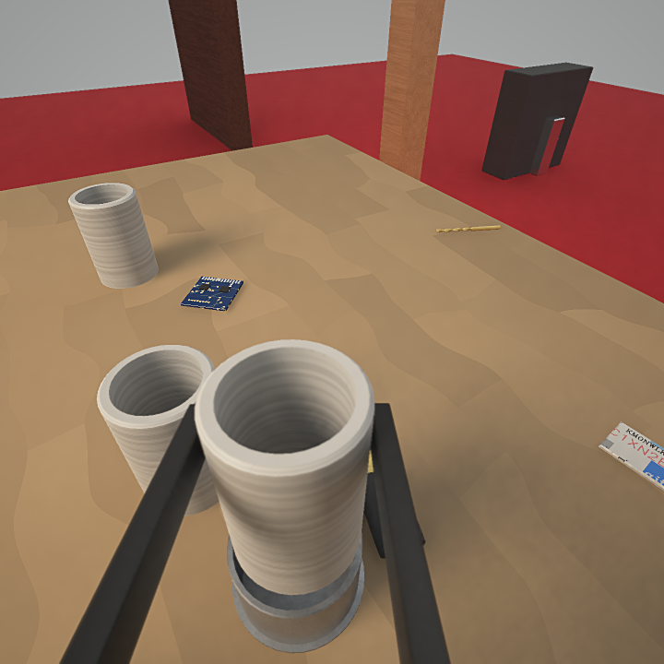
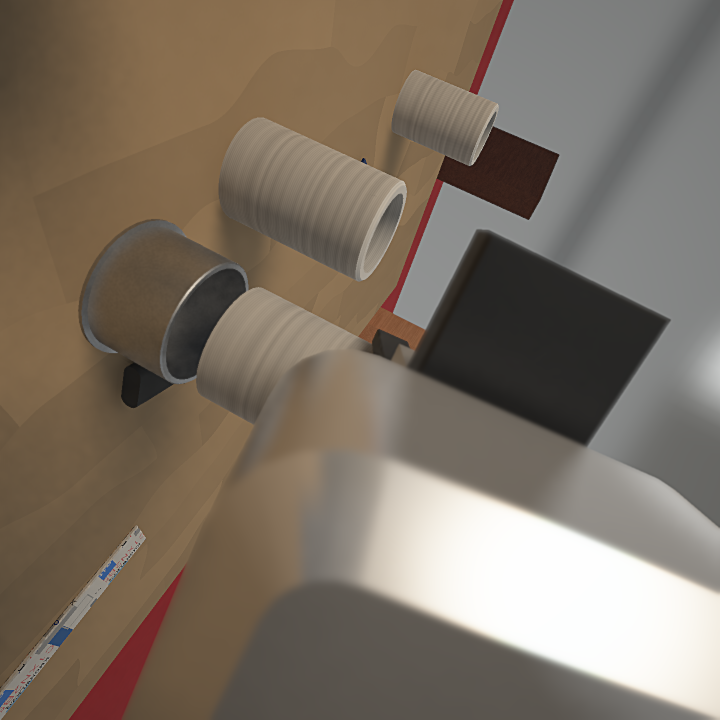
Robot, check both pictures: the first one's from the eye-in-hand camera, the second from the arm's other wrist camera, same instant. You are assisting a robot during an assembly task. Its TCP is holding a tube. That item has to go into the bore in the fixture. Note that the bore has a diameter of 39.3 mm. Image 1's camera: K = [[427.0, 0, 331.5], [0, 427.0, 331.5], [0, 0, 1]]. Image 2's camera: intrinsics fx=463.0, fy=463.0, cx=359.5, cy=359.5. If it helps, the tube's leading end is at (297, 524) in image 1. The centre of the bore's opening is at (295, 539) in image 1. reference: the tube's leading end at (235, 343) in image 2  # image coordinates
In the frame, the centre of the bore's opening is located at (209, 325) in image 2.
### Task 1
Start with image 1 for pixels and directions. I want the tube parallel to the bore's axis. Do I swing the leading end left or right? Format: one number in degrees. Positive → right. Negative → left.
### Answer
0

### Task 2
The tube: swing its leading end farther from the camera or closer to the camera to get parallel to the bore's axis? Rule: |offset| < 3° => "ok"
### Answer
ok

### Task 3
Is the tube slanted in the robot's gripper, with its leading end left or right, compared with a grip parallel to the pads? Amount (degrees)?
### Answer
0°
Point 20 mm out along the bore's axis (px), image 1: (291, 509)
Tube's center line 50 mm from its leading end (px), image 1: (287, 417)
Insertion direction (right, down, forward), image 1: [-0.01, 0.76, 0.65]
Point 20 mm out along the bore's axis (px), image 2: (262, 353)
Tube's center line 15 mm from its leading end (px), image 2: (276, 364)
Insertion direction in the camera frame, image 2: [-0.88, -0.46, 0.14]
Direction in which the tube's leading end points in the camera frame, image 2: [-0.88, -0.46, 0.12]
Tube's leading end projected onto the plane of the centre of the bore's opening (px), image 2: (208, 328)
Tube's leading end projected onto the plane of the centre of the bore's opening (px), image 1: (298, 539)
